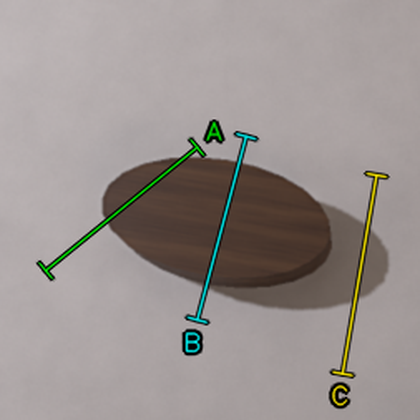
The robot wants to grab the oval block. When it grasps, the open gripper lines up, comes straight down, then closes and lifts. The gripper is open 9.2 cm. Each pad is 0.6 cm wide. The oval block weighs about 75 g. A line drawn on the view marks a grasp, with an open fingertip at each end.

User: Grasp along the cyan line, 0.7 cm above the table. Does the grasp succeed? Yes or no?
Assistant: Yes
